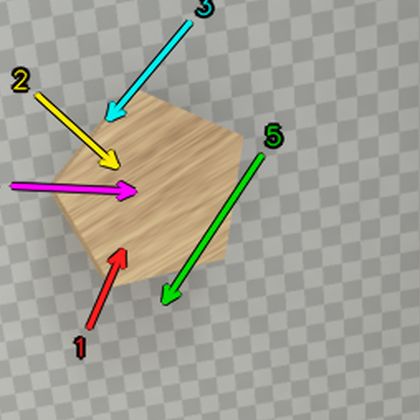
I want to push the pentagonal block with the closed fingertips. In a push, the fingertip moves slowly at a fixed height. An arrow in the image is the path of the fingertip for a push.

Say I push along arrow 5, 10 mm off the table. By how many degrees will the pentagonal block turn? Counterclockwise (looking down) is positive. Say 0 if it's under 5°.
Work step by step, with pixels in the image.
The push goes from (261, 156) to (165, 301).
In the image, it goes mostly down.
The center of mass is at (142, 193). Projected to the push's height, it's at (138, 192).
The push's line passes right of the center of mass.
Pushing down, right of the center of mass, turns it clockwise.
Answer: -20
